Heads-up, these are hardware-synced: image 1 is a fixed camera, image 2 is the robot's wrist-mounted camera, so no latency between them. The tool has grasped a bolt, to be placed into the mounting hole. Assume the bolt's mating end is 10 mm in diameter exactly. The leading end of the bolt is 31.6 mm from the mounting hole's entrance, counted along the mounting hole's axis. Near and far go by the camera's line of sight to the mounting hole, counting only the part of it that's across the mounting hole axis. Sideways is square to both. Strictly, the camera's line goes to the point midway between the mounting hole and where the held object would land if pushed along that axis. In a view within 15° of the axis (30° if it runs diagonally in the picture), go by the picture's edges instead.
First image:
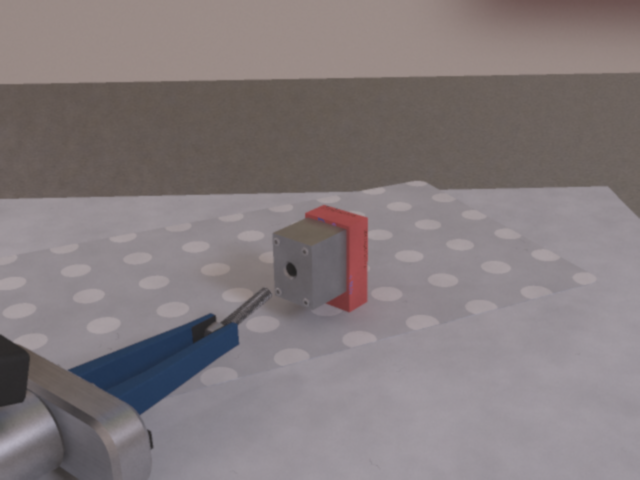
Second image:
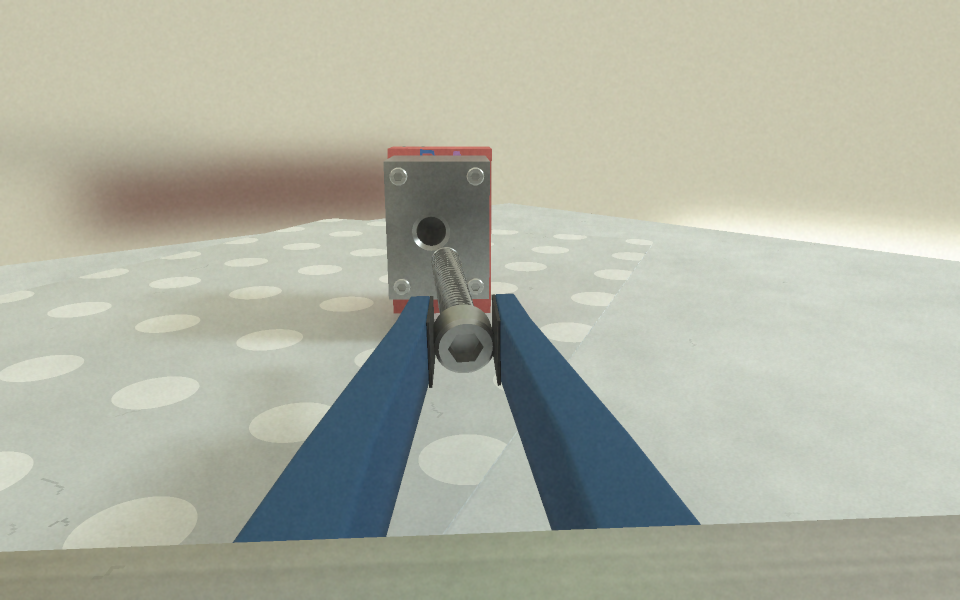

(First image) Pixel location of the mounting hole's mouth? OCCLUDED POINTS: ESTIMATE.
(290, 270)

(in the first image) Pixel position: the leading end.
(267, 292)

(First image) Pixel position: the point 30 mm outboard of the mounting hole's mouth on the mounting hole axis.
(262, 284)

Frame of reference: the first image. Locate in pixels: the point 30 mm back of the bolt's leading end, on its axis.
(242, 313)

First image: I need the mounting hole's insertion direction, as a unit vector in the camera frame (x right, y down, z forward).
[0.64, -0.32, 0.70]

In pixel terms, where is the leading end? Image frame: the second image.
(445, 259)

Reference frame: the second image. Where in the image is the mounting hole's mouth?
(431, 232)

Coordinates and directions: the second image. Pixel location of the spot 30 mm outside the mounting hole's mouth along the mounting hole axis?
(427, 247)

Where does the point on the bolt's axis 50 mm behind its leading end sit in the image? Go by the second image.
(460, 324)

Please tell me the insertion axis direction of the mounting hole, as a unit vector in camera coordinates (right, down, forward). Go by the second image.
[-0.03, -0.28, 0.96]

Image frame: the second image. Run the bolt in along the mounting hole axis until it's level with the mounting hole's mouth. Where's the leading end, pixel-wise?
(446, 242)

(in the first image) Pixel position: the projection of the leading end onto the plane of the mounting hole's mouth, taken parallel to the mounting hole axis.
(296, 277)

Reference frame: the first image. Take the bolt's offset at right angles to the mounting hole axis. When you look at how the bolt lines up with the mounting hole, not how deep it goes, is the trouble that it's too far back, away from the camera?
No

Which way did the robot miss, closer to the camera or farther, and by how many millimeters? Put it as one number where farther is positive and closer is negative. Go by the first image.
-2.5 mm

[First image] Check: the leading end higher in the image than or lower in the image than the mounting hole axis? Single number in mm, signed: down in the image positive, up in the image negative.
6.9

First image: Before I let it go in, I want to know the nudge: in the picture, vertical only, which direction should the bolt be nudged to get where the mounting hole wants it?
Up

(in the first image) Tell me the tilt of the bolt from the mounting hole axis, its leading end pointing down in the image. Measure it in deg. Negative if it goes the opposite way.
-10
